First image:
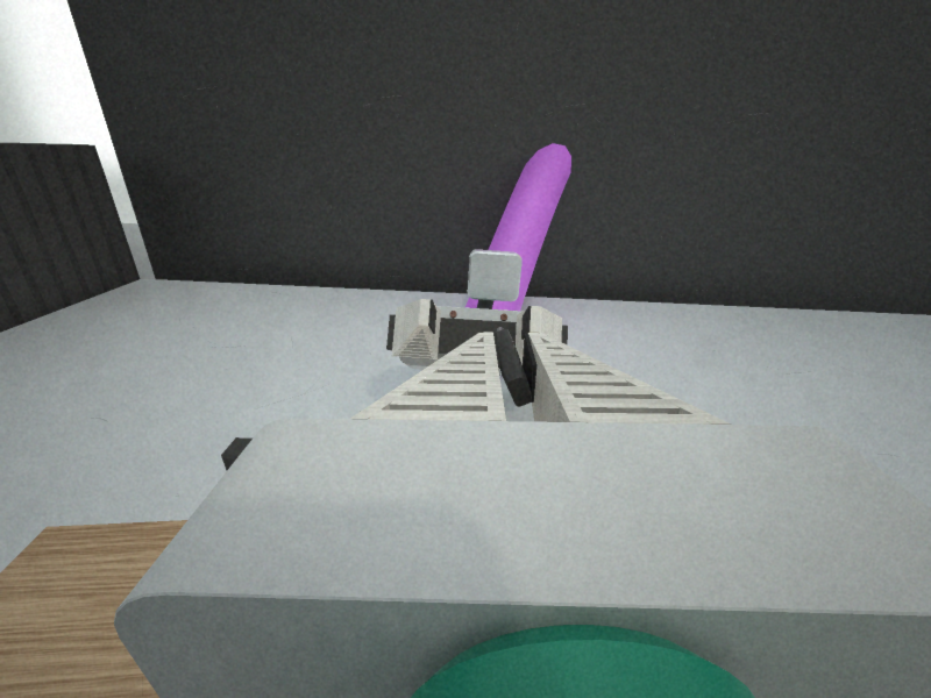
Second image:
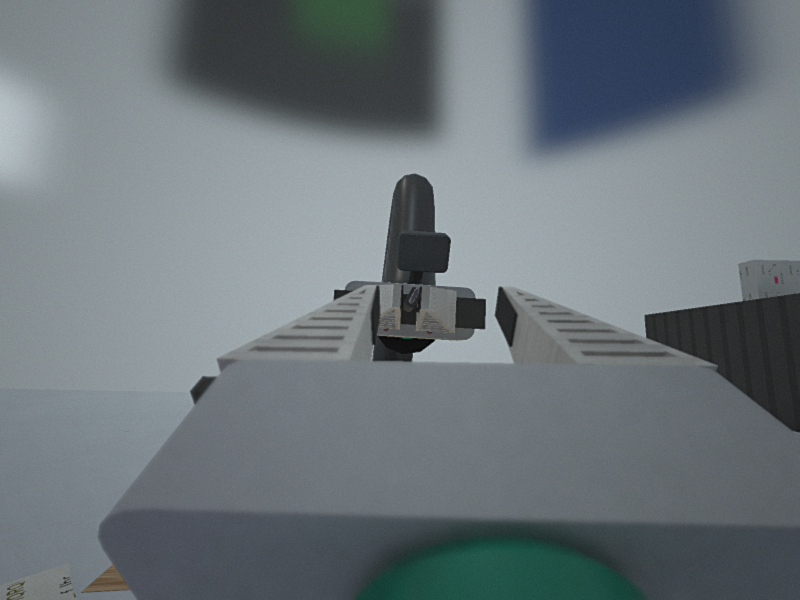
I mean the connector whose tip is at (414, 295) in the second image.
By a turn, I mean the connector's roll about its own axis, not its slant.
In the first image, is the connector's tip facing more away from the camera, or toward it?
Away

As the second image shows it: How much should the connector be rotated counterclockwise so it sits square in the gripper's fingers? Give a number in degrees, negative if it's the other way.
24

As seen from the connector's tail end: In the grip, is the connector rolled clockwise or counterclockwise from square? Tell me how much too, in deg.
24° counterclockwise

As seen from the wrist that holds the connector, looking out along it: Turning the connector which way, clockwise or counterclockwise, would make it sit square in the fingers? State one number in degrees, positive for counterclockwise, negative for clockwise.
-24

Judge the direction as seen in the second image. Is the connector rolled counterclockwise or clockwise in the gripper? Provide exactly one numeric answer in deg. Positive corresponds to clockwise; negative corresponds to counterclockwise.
24

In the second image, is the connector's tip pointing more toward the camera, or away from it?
Toward
